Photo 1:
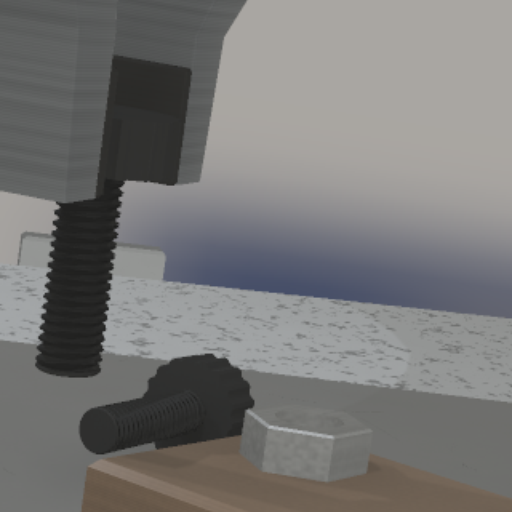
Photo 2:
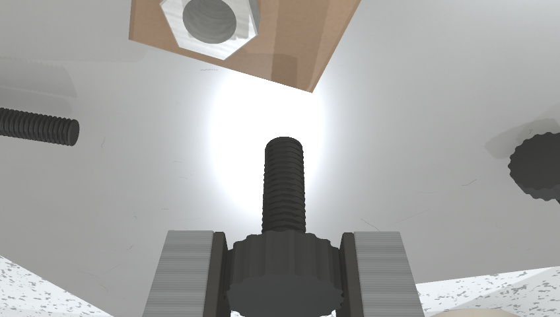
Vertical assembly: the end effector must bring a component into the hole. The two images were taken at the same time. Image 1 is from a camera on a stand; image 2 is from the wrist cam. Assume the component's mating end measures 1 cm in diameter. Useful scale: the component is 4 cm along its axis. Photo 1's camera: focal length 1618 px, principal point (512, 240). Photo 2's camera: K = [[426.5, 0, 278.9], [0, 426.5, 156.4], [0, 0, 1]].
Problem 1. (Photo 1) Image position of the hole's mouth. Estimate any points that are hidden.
(309, 418)
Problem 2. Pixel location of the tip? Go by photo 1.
(67, 369)
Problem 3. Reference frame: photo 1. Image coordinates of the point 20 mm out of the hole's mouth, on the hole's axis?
(328, 294)
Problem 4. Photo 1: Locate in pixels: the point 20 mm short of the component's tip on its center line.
(84, 240)
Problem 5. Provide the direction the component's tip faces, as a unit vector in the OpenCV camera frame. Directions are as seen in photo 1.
[-0.16, 0.98, 0.13]
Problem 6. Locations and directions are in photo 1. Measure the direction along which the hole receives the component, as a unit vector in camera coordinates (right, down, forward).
[-0.16, 0.98, 0.10]
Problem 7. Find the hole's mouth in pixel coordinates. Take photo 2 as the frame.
(209, 21)
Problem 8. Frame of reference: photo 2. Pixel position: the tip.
(284, 148)
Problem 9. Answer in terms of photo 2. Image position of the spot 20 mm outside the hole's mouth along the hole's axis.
(192, 85)
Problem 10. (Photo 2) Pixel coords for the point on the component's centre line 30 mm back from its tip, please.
(283, 254)
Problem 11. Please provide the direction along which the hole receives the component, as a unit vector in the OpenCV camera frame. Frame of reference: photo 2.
[0.04, -0.76, 0.65]
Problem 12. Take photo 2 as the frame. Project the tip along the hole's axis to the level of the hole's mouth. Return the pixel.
(284, 138)
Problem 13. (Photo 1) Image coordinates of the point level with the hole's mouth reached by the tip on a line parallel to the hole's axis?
(64, 391)
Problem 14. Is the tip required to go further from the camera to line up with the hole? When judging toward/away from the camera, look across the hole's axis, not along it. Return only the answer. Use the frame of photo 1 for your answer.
Yes
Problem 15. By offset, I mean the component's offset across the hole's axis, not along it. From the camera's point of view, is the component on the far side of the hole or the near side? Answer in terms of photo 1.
The near side
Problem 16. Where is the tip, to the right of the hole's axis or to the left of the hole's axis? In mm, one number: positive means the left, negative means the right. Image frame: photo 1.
37.4
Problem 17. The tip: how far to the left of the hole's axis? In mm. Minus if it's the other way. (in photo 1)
37.4
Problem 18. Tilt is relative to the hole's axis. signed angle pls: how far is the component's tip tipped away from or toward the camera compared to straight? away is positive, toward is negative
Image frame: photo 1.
+2°
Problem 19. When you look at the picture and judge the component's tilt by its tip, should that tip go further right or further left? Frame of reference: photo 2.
The tip should go further right.
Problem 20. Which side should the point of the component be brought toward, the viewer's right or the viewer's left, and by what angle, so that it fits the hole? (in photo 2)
The viewer's right, 2°
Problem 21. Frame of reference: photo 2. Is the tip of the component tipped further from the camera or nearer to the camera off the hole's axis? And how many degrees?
Further, 1°
